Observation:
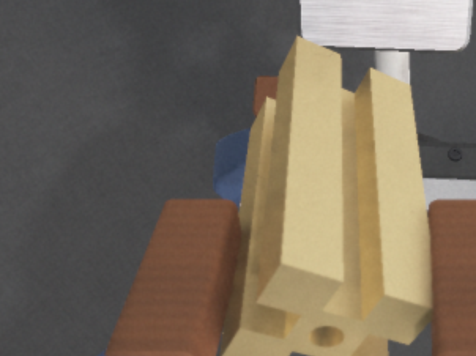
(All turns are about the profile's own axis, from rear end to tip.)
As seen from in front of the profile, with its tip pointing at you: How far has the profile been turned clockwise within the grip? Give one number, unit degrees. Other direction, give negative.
-29
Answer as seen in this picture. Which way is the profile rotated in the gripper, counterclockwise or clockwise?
Clockwise
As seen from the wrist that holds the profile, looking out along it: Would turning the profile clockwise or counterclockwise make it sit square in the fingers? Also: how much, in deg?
Counterclockwise, 29 degrees
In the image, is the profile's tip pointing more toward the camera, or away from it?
Away
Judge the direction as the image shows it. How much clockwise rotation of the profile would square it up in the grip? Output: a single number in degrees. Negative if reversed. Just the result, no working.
-29
